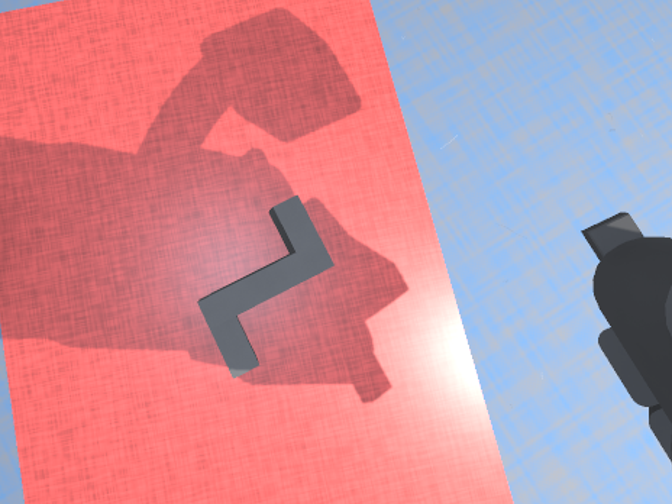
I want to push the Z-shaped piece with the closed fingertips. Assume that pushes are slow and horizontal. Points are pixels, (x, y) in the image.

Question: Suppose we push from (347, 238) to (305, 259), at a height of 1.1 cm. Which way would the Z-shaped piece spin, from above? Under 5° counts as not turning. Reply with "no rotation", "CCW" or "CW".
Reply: no rotation
